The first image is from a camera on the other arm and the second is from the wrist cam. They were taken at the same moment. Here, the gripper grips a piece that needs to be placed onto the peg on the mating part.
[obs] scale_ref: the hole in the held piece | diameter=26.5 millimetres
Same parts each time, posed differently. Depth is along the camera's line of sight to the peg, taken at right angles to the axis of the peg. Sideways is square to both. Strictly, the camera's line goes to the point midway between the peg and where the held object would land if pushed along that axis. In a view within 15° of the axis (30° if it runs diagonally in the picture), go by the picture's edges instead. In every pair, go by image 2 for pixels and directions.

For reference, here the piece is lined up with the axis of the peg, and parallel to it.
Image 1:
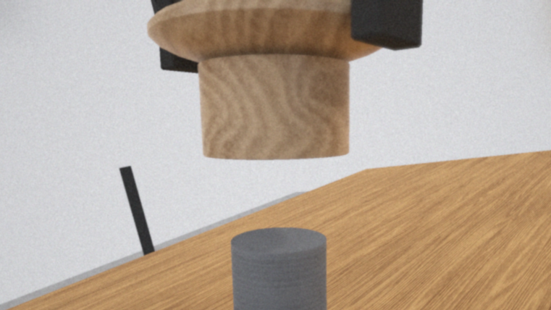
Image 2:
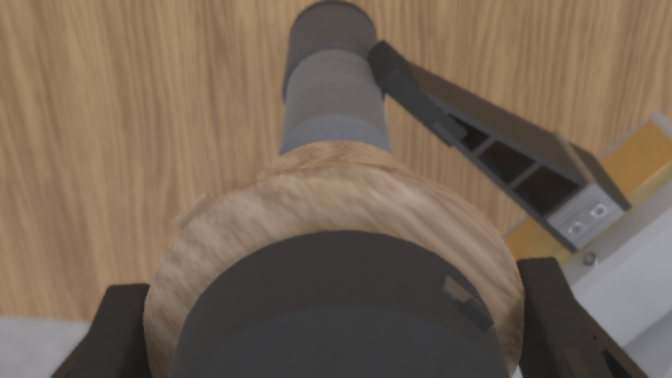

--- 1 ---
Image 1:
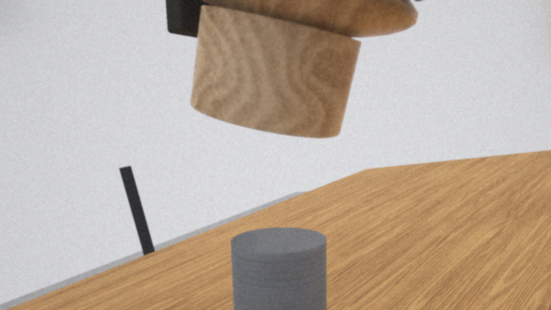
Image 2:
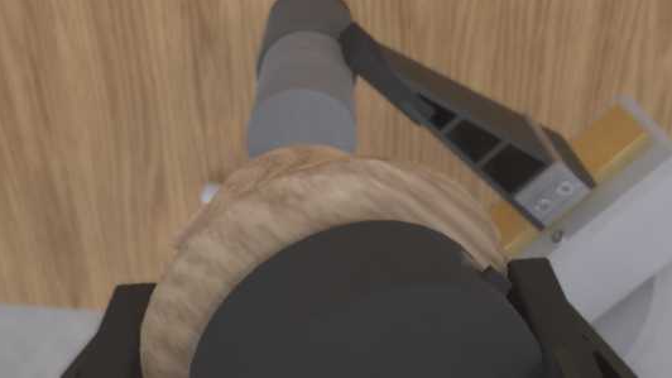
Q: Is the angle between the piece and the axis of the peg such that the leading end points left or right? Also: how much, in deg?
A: Left, 15°
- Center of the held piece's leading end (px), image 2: (296, 233)
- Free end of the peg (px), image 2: (302, 140)
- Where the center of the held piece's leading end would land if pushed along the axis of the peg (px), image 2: (302, 153)

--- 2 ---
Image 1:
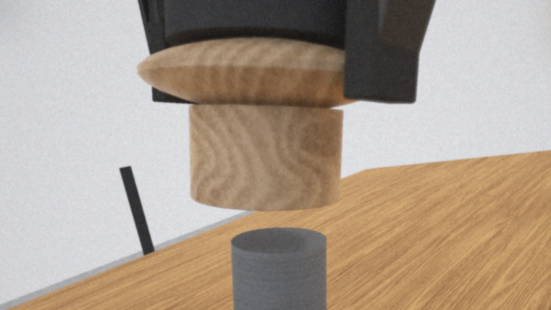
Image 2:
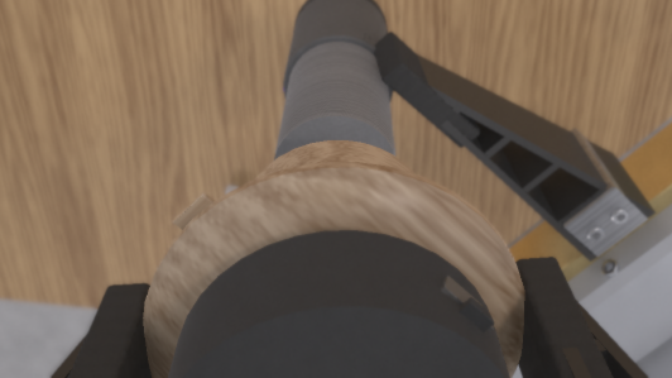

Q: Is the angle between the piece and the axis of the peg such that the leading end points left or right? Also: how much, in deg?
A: Left, 2°
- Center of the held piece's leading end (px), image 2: (336, 226)
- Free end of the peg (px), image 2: (335, 171)
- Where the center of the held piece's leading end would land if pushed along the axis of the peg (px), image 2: (337, 191)

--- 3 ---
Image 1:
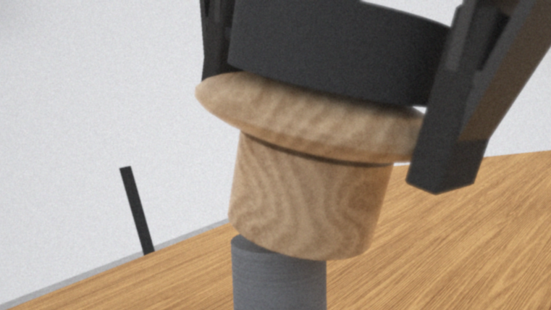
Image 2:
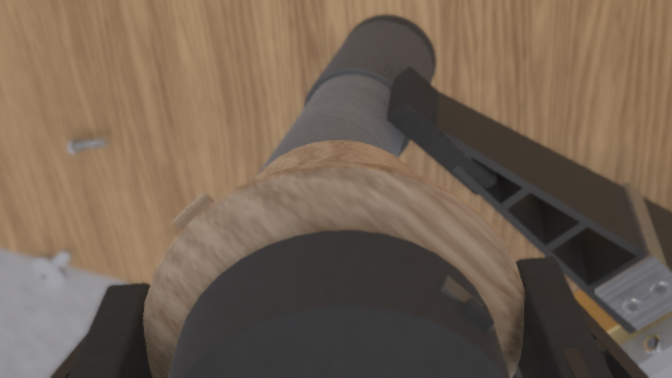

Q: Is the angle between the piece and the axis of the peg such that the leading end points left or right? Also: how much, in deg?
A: Left, 14°
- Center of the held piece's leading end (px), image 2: (336, 226)
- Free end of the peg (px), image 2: (308, 212)
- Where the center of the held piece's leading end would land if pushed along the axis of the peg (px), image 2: (343, 211)

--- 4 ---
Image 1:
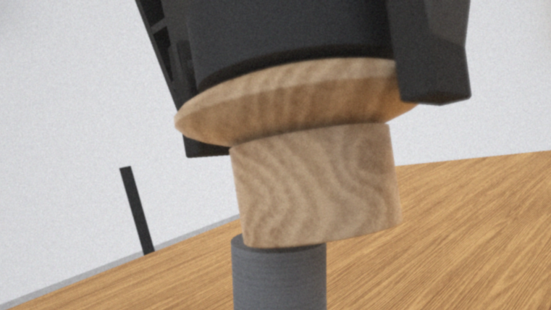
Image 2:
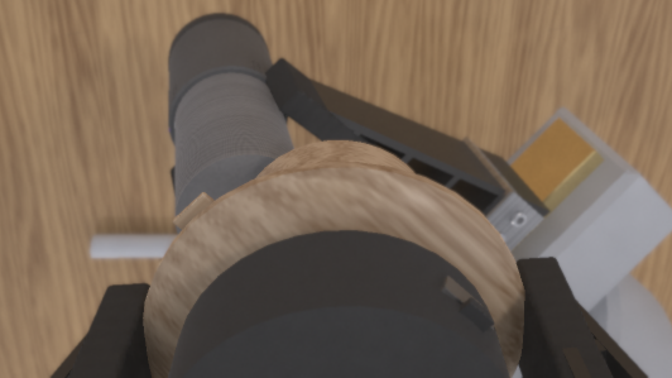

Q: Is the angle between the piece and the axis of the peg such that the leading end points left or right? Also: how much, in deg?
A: Right, 11°
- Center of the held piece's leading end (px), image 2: (336, 226)
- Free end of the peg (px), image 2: (244, 214)
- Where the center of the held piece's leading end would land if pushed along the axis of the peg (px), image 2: (331, 211)
